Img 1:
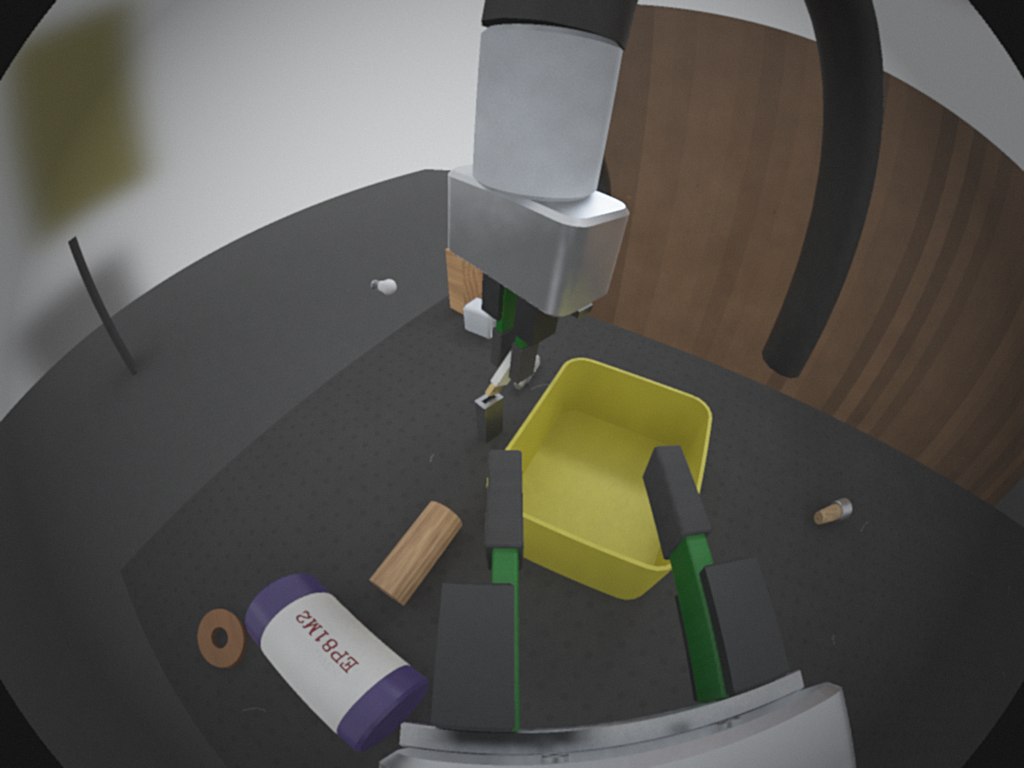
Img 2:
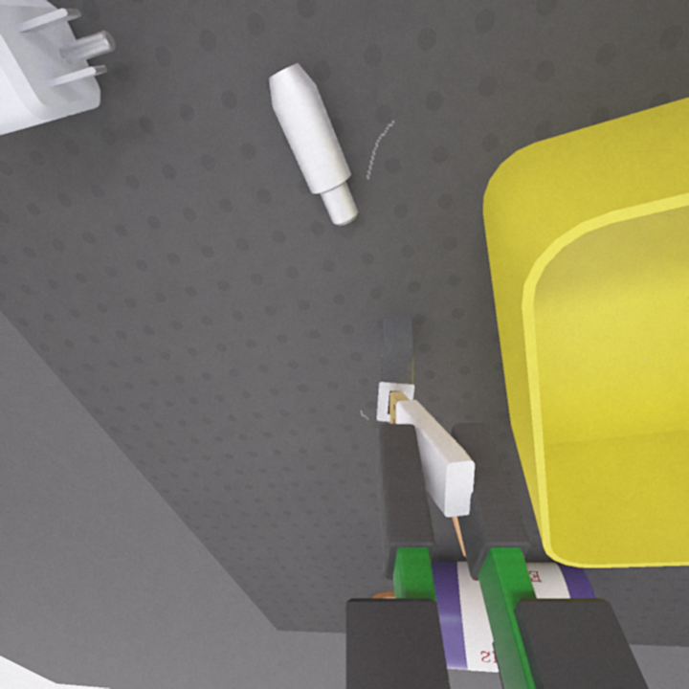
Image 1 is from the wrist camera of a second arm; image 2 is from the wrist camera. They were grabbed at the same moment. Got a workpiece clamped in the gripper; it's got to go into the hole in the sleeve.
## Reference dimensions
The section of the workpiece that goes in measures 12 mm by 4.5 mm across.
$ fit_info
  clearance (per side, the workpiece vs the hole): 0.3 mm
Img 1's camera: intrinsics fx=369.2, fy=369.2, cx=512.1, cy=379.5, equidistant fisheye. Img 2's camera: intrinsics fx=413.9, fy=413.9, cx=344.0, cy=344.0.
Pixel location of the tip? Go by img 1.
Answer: (491, 393)

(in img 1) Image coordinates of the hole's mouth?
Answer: (489, 399)

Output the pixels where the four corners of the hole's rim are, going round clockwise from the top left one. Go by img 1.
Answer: (480, 401), (492, 393), (497, 396), (485, 404)

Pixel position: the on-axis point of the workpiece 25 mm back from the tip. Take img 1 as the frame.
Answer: (507, 370)

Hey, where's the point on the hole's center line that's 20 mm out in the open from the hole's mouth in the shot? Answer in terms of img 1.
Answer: (488, 380)

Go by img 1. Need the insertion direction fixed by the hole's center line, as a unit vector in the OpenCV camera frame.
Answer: [-0.02, 0.74, 0.67]

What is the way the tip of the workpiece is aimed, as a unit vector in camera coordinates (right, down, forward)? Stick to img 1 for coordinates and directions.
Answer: [-0.50, 0.70, 0.51]

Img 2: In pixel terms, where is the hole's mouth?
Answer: (394, 403)

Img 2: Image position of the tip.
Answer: (395, 407)

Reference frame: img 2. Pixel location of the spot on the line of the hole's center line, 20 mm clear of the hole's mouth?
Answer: (393, 447)

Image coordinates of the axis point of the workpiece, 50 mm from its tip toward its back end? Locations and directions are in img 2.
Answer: (455, 484)

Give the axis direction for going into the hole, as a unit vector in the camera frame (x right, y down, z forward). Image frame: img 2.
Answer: [0.12, -0.61, 0.79]

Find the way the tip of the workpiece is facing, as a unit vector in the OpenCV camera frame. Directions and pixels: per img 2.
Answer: [-0.16, -0.22, 0.96]

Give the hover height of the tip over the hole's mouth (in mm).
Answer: 4.7 mm

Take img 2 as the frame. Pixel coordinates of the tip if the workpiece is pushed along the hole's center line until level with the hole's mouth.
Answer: (396, 398)

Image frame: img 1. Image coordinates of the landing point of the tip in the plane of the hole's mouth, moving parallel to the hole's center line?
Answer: (491, 397)

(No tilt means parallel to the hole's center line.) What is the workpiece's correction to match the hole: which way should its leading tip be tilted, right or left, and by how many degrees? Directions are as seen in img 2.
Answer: Right, 17 degrees

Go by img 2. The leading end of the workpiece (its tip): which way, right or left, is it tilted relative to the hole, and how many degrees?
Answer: Left, 17°

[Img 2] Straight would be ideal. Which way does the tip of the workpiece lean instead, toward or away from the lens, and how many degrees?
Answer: Away from the lens, 25°

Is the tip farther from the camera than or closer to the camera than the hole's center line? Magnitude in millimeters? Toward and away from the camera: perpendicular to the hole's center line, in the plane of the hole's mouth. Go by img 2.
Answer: closer, 2.6 mm

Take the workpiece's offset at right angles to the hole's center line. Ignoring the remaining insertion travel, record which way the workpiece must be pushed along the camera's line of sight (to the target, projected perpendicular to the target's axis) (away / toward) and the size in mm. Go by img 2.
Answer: Away, 2.6 mm
